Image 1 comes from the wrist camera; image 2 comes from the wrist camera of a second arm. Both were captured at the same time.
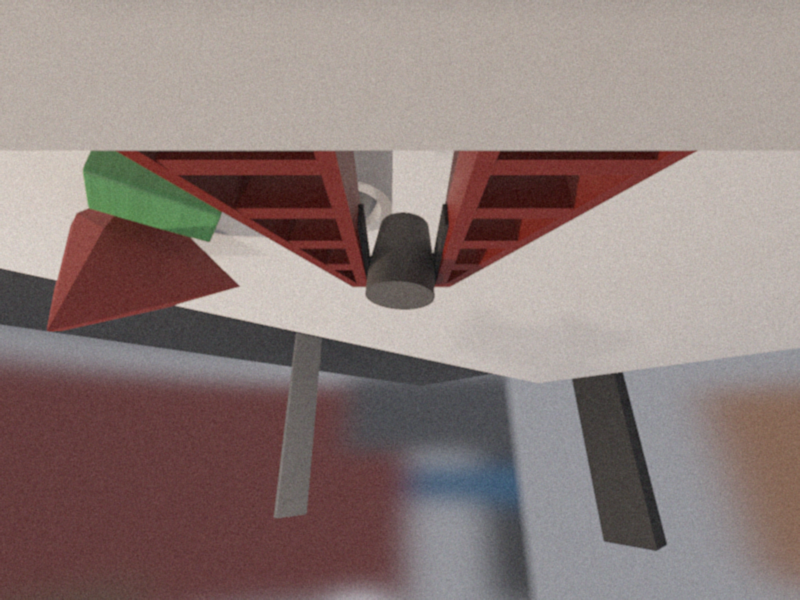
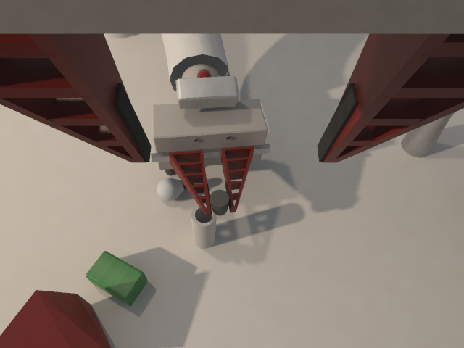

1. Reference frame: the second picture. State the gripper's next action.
Tilt the grasped bung's tail end 4° right, pivoting on its leading end. Shift the grasped bung 16 mm left and 3 mm to the near side. Then push it straight in.
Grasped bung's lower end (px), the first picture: (404,227)
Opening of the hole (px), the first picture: (350,209)
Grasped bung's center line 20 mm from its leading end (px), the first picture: (400,288)
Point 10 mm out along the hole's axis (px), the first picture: (348,237)
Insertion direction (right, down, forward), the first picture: [0.00, -0.92, 0.39]
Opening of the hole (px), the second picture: (204,214)
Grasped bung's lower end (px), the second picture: (220,209)
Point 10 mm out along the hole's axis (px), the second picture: (204,210)
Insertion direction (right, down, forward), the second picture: [-0.06, 0.58, 0.82]
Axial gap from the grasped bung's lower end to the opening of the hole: 7 mm
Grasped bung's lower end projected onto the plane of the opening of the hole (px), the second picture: (219,212)
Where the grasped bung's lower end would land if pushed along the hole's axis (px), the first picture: (404,208)
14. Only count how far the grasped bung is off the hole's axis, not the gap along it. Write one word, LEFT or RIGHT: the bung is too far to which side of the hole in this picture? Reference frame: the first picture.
RIGHT
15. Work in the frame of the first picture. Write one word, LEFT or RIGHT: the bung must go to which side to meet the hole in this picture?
LEFT
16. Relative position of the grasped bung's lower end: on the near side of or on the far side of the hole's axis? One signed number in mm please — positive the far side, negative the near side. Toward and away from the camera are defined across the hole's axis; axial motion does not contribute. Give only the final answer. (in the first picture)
-2
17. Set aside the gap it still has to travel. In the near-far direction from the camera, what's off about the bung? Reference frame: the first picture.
It's too near the camera.
